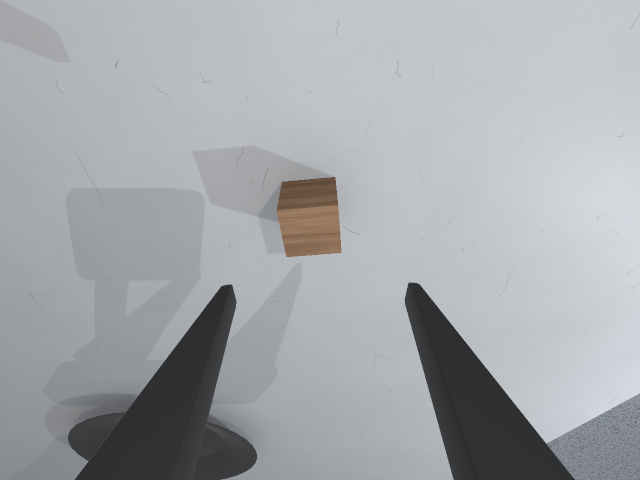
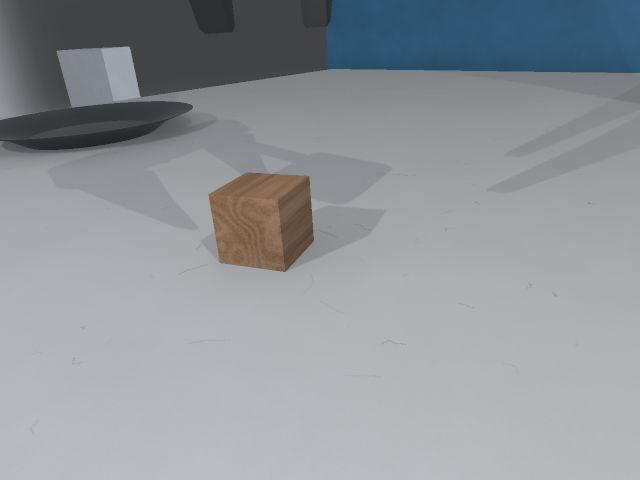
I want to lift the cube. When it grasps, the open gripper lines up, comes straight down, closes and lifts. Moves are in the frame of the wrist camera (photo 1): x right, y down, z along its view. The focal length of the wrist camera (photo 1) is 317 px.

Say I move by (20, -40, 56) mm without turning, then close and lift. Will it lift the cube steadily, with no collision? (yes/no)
no

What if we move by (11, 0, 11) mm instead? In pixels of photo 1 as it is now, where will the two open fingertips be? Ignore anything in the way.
(272, 288) and (428, 286)

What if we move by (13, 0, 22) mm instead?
(280, 284) and (423, 282)

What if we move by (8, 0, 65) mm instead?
(282, 272) and (388, 271)

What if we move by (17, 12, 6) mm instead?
(287, 325) and (449, 323)
